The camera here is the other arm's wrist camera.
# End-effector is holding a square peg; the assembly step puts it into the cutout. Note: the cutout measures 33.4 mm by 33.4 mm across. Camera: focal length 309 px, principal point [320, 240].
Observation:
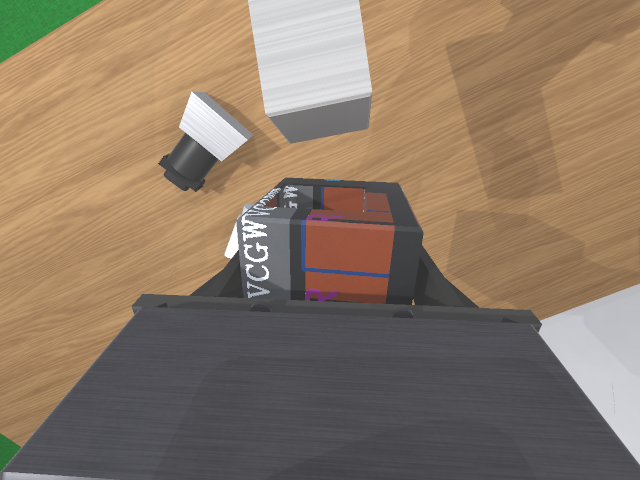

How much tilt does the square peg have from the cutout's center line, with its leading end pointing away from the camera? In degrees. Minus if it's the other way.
-22

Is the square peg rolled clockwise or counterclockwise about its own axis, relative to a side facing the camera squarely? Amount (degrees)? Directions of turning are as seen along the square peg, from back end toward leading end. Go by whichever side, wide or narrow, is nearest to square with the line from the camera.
4° clockwise

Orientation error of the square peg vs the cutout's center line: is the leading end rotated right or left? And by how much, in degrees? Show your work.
Leading end at [324, 123]
30 mm back along its center line: [310, 33]
If it were straight, that would be at [326, 15]
The difference has a component of 16.5 px left
At about 3.2 px/mm, that's 16.5 / 3.2 = 5.2 mm
Its back end leans asin(5.2 / 30) = 10° that way, so its leading end points right
Answer: 10° right

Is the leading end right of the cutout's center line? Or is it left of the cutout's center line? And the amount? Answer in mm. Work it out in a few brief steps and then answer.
Leading end at [324, 123], cutout at [319, 195]
Gap along the axis ≈ 25.0 mm
Pushed straight in, it lands at [322, 196]
Its miss has a component of 2.6 px right
Scale that way ≈ 2.72 px/mm
Offset = 2.6 / 2.72 = 1.0 mm
Answer: 1.0 mm right
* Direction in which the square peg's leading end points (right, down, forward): [0.15, 0.99, 0.02]
